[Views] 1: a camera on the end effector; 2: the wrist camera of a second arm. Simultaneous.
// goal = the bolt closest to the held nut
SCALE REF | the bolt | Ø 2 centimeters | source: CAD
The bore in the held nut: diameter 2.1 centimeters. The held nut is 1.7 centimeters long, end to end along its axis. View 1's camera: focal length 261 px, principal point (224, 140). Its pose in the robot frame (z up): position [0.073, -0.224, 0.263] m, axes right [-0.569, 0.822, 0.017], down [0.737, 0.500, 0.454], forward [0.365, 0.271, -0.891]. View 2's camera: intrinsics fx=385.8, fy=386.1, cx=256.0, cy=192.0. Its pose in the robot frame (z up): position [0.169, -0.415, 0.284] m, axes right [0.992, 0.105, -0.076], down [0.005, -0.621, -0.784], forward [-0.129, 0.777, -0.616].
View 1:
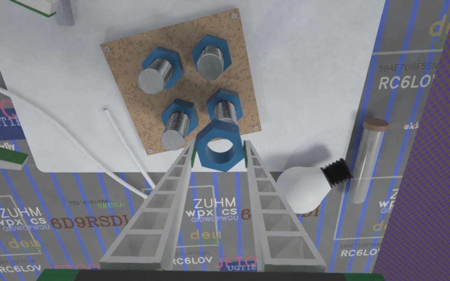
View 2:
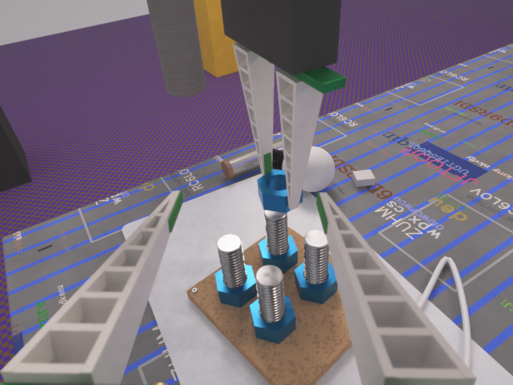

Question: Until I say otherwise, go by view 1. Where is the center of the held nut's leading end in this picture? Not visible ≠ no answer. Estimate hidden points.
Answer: (220, 140)
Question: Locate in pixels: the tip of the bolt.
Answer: (225, 129)
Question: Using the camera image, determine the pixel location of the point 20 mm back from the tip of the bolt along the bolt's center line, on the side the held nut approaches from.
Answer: (226, 140)
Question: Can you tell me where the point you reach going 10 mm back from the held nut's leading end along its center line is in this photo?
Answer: (220, 146)
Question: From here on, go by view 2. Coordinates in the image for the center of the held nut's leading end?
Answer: (280, 198)
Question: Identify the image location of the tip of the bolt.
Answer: (275, 211)
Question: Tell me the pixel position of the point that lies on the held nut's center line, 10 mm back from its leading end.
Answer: (279, 189)
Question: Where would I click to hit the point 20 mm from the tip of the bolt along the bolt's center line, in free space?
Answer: (274, 192)
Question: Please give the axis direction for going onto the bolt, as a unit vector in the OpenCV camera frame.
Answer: [0.08, 0.78, 0.62]
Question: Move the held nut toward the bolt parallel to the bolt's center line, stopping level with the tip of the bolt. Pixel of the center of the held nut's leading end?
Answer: (281, 213)
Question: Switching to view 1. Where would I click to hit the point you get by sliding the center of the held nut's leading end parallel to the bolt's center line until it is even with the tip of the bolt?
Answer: (220, 131)
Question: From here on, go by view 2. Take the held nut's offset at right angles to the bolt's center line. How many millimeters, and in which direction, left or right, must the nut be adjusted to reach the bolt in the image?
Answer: 4.4 mm, left
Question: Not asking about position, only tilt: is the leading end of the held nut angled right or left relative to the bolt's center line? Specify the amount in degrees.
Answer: 0°
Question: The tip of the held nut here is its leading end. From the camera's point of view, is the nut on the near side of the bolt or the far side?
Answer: The near side.
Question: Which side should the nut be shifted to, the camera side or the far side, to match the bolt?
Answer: The far side, 2.9 mm.
